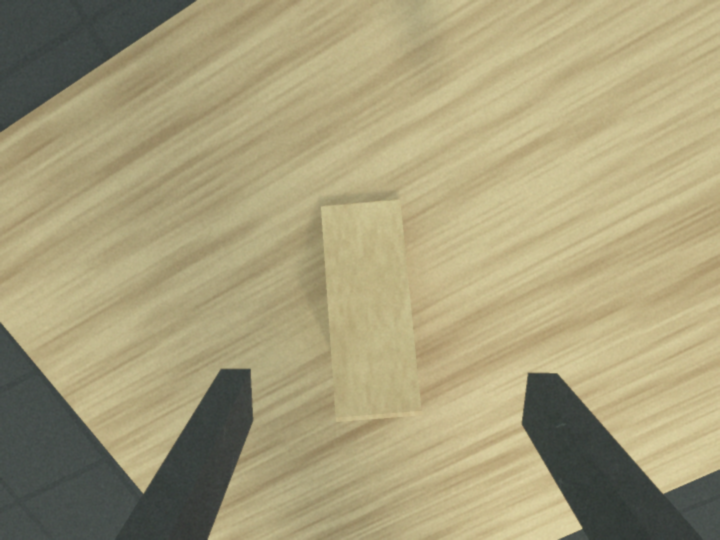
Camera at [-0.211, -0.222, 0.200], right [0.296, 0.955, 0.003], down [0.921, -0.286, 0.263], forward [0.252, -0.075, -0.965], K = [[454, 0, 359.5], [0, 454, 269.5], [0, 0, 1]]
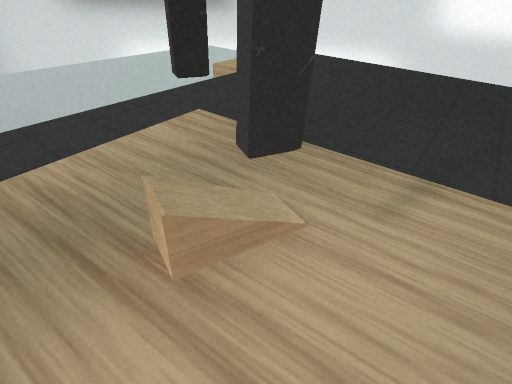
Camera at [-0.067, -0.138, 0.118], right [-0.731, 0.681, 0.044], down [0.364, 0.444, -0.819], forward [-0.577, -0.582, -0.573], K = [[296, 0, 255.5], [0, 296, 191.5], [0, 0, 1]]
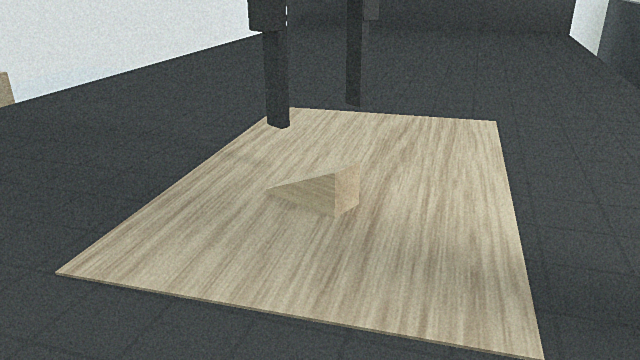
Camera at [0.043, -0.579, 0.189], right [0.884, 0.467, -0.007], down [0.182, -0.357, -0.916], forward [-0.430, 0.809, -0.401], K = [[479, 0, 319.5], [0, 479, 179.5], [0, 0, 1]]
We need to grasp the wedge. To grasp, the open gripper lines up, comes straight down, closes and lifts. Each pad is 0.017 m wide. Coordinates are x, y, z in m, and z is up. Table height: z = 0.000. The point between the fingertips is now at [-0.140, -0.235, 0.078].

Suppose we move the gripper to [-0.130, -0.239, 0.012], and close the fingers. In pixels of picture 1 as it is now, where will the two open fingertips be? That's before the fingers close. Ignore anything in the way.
[284, 336] and [466, 339]

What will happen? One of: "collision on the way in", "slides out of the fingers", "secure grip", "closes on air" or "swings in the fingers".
secure grip

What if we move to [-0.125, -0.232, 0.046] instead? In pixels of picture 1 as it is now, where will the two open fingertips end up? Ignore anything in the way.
[292, 379] and [507, 382]
